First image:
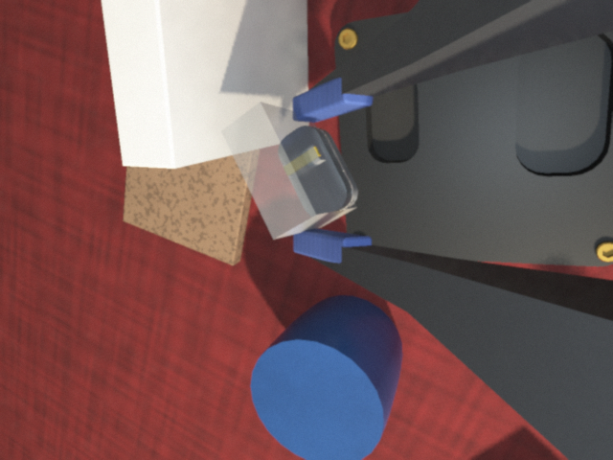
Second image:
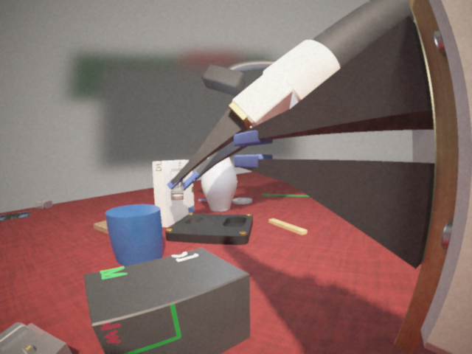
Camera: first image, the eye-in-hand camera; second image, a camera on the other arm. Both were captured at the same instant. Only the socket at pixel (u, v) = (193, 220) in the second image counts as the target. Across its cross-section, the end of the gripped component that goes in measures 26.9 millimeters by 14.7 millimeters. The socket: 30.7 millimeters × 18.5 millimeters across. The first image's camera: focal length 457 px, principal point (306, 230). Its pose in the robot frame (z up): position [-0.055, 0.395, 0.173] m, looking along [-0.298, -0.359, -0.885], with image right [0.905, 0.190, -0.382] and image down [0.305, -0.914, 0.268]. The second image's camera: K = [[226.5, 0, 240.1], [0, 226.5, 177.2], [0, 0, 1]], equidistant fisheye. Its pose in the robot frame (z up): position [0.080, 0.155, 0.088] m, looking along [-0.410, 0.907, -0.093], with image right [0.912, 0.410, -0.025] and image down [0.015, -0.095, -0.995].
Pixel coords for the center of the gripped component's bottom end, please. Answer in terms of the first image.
(325, 172)
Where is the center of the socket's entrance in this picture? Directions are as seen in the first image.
(391, 119)
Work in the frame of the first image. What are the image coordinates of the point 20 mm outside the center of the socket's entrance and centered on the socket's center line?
(377, 122)
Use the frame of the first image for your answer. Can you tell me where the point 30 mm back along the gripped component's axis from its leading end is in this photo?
(279, 171)
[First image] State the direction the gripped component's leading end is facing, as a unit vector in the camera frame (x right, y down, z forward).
[0.44, -0.11, 0.89]
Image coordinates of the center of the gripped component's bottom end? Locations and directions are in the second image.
(177, 200)
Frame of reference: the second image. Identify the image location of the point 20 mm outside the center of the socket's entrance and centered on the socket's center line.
(192, 205)
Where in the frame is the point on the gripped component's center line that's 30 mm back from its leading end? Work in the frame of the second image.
(176, 175)
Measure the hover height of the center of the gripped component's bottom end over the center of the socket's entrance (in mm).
29 mm
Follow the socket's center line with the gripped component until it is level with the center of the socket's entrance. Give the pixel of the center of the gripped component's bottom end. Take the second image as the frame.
(178, 223)
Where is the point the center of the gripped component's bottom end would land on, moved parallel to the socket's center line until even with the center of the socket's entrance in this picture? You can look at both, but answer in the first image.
(352, 160)
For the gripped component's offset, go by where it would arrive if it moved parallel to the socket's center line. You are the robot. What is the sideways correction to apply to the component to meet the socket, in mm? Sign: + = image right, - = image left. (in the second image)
+19 mm
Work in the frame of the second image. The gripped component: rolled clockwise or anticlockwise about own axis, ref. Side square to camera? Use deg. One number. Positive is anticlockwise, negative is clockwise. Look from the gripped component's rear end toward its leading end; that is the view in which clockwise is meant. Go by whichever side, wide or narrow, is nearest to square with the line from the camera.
5
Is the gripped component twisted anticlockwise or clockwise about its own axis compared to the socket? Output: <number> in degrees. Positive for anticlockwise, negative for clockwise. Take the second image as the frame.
28
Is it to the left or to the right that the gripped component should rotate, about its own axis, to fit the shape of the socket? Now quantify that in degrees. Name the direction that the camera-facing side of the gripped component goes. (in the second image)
left, 28 degrees
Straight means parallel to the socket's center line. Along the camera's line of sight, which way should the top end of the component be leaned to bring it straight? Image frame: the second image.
Toward the camera
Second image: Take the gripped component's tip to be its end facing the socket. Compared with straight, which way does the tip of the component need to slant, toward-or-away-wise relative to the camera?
Away from the camera
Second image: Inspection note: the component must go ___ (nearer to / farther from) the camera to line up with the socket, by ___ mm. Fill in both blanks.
Farther from, 7 mm
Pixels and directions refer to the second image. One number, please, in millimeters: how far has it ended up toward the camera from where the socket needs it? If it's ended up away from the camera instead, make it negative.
+7 mm
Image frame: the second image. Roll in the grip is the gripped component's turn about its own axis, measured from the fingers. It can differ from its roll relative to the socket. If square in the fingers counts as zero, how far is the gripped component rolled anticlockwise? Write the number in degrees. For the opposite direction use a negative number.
28
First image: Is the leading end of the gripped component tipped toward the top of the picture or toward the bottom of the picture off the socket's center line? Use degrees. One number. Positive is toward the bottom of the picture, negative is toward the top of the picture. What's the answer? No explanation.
10
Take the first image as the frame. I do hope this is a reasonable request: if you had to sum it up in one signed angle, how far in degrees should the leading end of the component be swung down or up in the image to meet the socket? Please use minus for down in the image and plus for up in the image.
+10°
